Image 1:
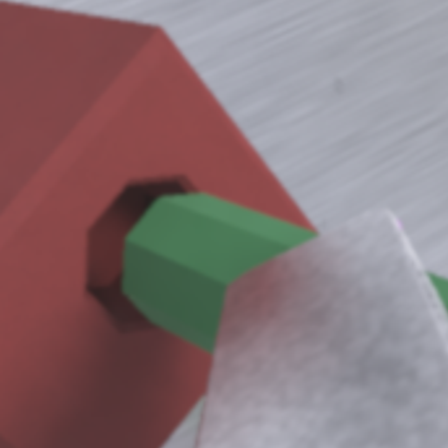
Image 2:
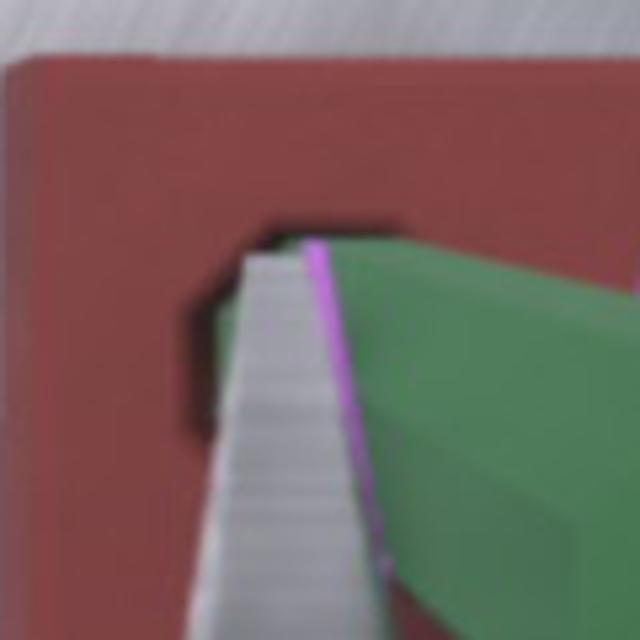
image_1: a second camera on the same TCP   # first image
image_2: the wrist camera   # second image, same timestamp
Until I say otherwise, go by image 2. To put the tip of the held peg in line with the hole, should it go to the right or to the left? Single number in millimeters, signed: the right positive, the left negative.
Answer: 0.1
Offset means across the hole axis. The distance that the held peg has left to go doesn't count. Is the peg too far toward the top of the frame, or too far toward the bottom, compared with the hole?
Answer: Too far toward the top
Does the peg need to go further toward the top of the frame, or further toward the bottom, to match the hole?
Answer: Further toward the bottom
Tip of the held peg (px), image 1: (177, 257)
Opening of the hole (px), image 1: (152, 254)
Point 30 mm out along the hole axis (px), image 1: (316, 328)
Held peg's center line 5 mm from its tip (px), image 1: (202, 268)
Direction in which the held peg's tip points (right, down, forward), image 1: [-0.51, -0.29, 0.81]
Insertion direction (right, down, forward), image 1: [-0.51, -0.29, 0.81]
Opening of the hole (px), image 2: (331, 371)
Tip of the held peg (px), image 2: (343, 365)
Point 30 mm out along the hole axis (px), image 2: (443, 435)
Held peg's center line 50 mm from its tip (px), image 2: (583, 495)
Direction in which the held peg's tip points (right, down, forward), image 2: [-0.01, -0.10, 0.99]
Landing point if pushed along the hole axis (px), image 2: (329, 357)
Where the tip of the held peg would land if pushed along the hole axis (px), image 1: (156, 248)
